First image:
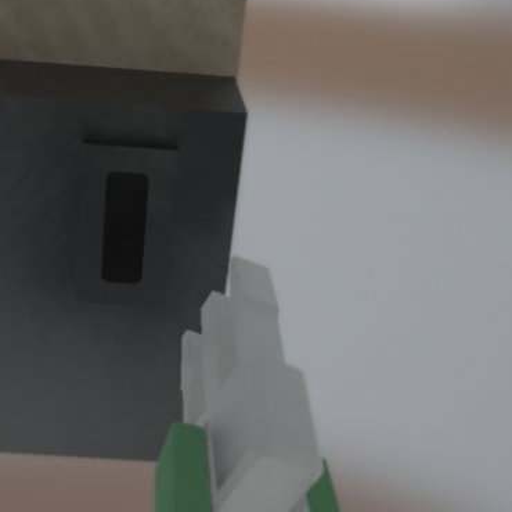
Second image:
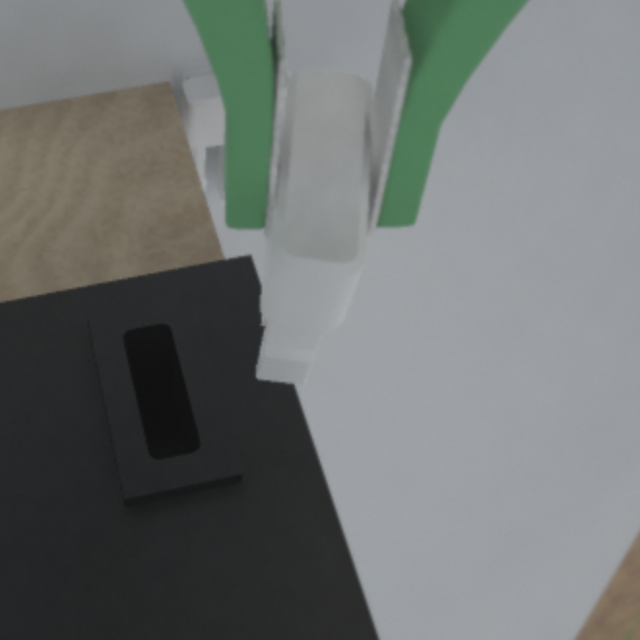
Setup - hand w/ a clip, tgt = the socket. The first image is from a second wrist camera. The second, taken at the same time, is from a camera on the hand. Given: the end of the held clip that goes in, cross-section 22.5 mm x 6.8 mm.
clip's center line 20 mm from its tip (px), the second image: (302, 250)
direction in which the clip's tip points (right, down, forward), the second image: [-0.01, 0.48, 0.88]
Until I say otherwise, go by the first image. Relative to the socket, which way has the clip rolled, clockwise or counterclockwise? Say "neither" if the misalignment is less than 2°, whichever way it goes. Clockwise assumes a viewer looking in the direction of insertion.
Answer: clockwise
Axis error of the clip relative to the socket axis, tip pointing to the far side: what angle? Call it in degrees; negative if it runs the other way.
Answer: -9
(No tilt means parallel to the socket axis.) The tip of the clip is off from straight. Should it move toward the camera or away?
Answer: away
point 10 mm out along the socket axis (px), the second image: (158, 355)
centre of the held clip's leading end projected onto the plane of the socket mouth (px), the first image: (216, 251)
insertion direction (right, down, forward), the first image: [0.00, -0.37, 0.93]
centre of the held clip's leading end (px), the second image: (286, 315)
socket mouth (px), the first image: (124, 229)
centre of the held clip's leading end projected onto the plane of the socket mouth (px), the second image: (278, 383)
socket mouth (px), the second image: (160, 388)
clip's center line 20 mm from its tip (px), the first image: (232, 393)
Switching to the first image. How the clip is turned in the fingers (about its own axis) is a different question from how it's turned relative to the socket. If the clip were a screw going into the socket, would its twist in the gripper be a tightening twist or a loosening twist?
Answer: It would be a tightening twist of 8 degrees.
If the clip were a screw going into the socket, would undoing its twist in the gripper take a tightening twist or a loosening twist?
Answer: It would take a loosening twist of 8 degrees.
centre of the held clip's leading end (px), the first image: (224, 304)
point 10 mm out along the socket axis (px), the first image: (121, 253)
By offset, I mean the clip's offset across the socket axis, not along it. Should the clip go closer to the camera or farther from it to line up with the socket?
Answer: Closer
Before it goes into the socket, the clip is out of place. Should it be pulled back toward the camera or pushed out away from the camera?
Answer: Pulled back
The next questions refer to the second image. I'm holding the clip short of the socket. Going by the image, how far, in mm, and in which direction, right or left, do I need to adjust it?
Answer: 19 mm, left
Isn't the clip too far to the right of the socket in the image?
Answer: Yes
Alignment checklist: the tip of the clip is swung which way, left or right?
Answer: left
